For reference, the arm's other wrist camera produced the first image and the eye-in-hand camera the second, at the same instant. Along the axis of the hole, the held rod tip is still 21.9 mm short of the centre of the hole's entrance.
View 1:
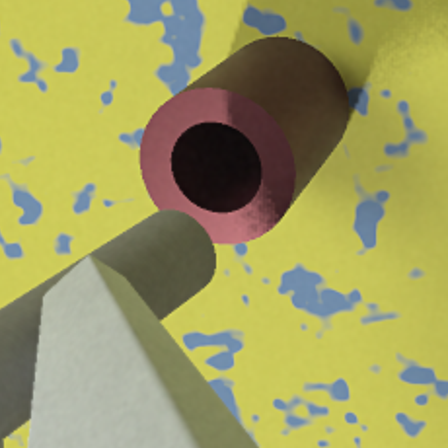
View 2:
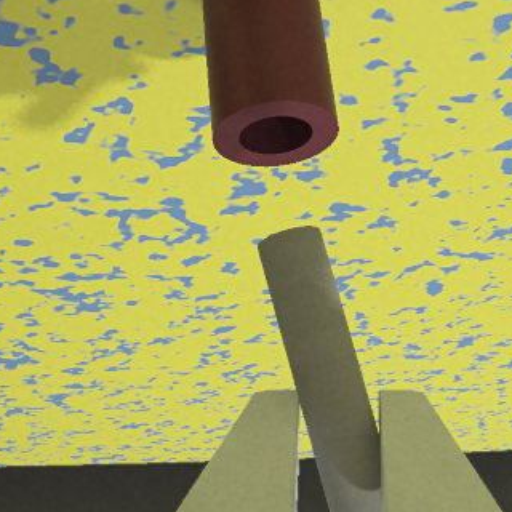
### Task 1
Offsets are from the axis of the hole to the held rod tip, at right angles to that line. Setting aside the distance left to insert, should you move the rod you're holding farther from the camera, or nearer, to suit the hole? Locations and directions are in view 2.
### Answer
Farther

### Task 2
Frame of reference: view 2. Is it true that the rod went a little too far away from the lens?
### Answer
No

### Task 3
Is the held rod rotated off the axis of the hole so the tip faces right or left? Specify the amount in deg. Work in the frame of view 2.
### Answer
Left, 8 degrees

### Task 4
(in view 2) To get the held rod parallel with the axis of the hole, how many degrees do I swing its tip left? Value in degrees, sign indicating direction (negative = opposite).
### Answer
-8

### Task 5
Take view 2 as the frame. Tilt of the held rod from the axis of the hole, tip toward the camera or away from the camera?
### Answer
Toward
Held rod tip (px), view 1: [177, 251]
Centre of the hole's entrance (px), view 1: [215, 167]
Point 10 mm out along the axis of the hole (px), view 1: [190, 192]
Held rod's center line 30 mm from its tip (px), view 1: [16, 362]
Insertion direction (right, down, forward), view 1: [0.47, -0.48, 0.74]
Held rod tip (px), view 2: [288, 238]
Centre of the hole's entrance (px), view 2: [275, 135]
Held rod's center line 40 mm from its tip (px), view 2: [356, 479]
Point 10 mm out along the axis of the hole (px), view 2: [281, 185]
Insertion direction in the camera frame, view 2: [-0.13, -0.96, 0.24]
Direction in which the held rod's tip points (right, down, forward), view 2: [-0.27, -0.96, 0.11]
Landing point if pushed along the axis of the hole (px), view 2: [275, 124]
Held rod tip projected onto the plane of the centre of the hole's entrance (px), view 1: [234, 190]
